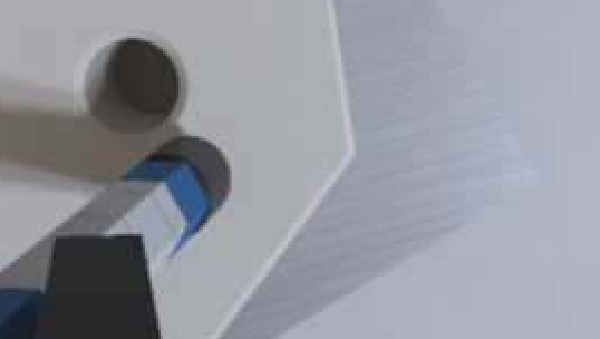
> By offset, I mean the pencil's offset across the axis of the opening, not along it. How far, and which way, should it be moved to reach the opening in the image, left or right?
7.4 mm left

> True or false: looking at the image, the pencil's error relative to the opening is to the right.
True

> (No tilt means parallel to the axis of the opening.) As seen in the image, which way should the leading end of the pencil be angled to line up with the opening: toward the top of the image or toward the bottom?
bottom

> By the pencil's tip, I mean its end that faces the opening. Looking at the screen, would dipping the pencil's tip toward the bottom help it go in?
Yes

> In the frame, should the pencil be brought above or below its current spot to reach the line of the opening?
Above

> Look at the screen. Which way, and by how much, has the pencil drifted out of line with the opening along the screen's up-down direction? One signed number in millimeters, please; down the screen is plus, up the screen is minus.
+9.3 mm

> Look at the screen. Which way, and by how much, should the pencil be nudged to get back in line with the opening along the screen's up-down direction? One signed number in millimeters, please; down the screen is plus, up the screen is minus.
-9.3 mm

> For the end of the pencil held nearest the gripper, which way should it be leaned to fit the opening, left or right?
right
